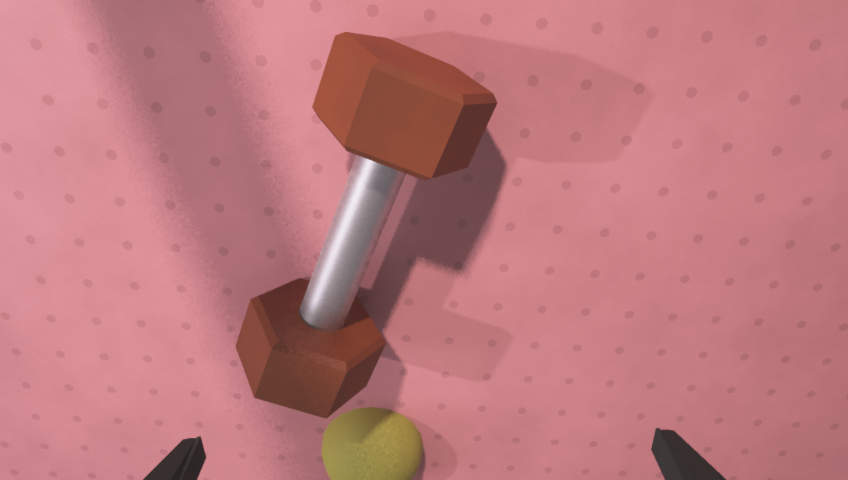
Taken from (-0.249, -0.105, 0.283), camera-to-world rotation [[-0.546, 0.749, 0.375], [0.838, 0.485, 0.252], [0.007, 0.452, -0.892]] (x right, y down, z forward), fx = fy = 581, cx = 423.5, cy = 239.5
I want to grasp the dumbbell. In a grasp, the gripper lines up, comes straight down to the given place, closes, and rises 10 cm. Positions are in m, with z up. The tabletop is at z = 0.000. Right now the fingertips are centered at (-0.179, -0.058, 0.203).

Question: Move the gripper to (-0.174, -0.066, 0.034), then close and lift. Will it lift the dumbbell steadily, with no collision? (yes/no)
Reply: no

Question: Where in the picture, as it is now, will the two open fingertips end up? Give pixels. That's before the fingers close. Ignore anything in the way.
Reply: (306, 158) and (495, 155)

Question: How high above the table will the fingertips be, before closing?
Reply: 0.034 m

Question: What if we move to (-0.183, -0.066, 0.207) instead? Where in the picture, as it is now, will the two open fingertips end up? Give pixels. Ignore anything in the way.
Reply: (164, 435) and (642, 427)
